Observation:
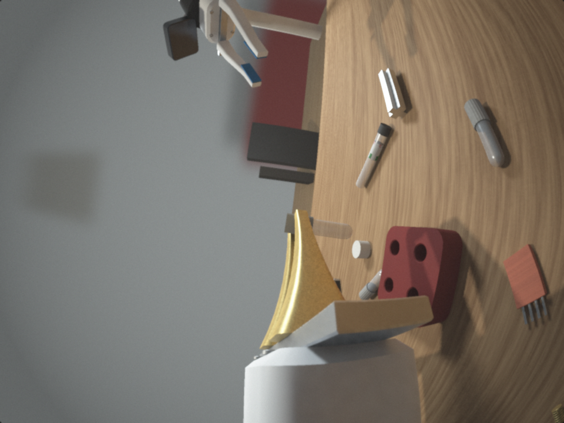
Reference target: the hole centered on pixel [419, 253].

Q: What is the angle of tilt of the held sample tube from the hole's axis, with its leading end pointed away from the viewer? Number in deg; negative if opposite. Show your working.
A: If it were straight, the held sample tube would be seen about 64° from end-on
It's seen about 72° from end-on
Its tail end leans 72 - 64 = 8° away from the viewer, so its leading end points toward the viewer
Answer: -8
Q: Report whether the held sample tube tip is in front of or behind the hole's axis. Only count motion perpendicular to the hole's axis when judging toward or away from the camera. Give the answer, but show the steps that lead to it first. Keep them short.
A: Leading end at (352,232), hole at (419,253)
Gap along the axis ≈ 34.4 mm
Pushed straight in, it lands at (398,236)
Its miss has a component of 22.6 px away from the viewer
Scale that way ≈ 1.05 px/mm
Offset = 22.6 / 1.05 = 21.5 mm
Answer: behind
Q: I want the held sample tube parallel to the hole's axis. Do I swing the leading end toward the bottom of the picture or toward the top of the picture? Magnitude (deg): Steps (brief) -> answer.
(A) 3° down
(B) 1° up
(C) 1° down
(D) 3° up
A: Leading end at (352,232)
30 mm back along its center line: (300,225)
If it were straight, that would be at (301,227)
The difference has a component of 2.8 px toward the top of the picture
At about 1.83 px/mm, that's 2.8 / 1.83 = 1.5 mm
Its tail end leans asin(1.5 / 30) = 3° that way, so its leading end points toward the bottom of the picture
Answer: D
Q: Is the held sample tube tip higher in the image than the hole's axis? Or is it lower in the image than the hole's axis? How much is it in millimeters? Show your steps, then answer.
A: Leading end at (352,232), hole at (419,253)
Gap along the axis ≈ 34.4 mm
Pushed straight in, it lands at (398,236)
Its miss has a component of 14.7 px toward the top of the picture
Scale that way ≈ 1.68 px/mm
Offset = 14.7 / 1.68 = 8.8 mm
Answer: higher, 8.8 mm
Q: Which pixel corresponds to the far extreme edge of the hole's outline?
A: (414,252)
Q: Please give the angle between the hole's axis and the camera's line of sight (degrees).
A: 46°
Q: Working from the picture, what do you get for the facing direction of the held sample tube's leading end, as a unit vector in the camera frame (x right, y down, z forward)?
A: [0.99, 0.15, -0.03]
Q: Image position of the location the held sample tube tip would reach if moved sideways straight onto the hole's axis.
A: (369,250)
